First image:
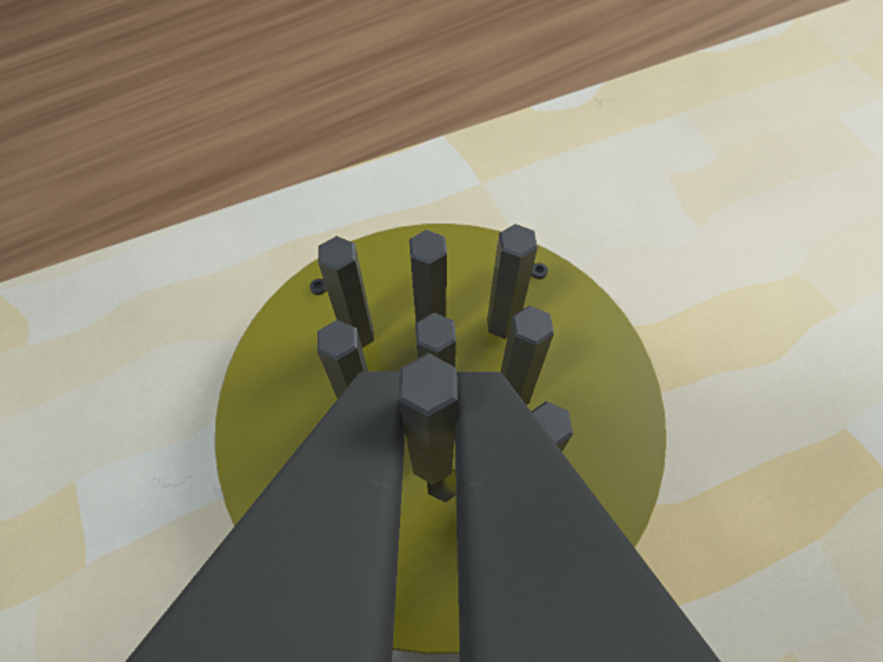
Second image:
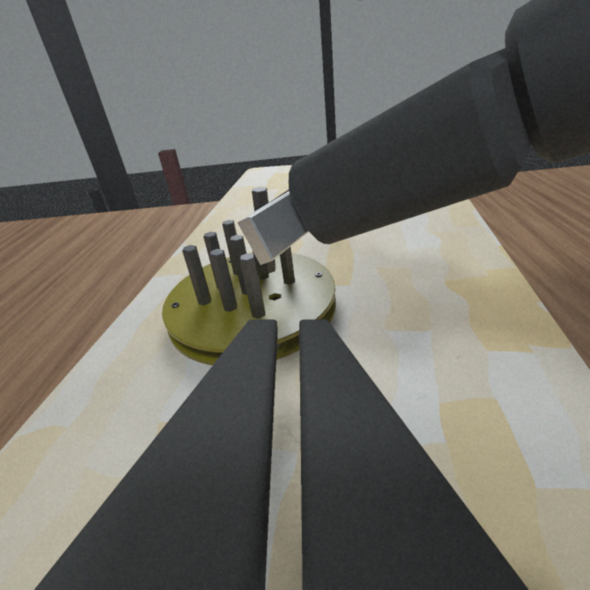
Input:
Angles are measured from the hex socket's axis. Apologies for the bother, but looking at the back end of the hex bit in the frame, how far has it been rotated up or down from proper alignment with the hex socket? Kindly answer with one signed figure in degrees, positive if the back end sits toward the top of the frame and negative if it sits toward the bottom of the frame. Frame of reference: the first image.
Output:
-3°
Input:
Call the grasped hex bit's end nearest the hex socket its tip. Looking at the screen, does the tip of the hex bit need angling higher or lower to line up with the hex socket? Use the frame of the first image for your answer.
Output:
Lower
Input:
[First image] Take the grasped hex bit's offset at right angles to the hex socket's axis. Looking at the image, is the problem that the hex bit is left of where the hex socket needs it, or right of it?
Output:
It's left of it.
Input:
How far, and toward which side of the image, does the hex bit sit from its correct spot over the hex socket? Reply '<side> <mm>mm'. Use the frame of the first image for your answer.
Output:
left 2.1mm
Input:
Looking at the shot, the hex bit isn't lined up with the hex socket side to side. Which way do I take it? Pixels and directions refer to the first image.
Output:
Right
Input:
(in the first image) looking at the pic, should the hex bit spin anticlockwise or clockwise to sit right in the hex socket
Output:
anticlockwise
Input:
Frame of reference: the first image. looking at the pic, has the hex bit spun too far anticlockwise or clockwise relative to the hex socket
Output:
clockwise
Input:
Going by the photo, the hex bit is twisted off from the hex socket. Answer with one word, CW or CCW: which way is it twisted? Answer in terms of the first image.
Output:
CW
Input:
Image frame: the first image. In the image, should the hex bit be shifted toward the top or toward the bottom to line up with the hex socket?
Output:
Toward the top
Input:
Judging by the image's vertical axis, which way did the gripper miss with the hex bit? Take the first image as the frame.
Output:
Down
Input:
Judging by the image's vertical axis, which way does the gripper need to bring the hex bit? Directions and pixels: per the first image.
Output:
Up
